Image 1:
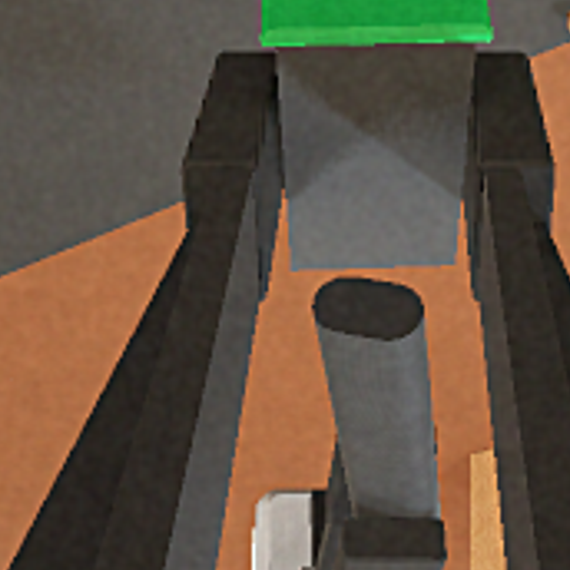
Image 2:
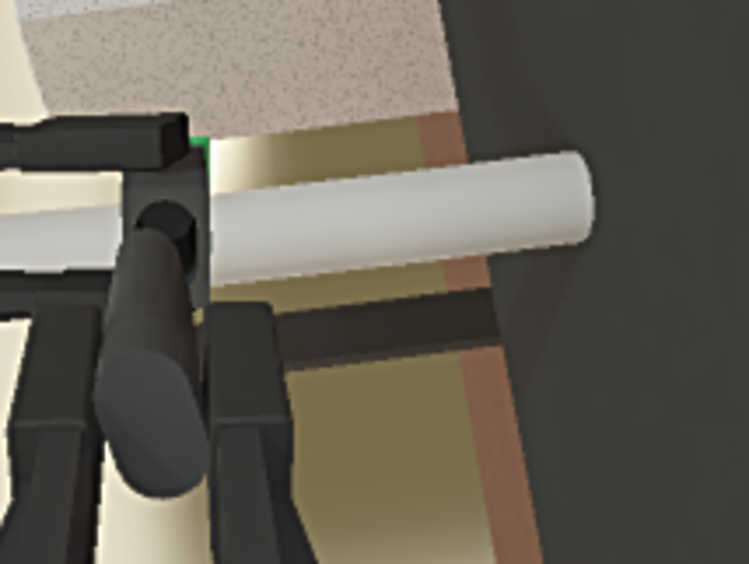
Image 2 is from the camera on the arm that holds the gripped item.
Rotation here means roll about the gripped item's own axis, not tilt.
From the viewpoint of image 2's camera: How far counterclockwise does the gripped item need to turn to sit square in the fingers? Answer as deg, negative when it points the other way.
-18
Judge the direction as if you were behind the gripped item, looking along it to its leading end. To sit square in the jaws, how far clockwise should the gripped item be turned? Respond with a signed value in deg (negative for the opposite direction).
18
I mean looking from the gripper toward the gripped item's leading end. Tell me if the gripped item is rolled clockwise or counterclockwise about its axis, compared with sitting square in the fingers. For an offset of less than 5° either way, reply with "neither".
counterclockwise
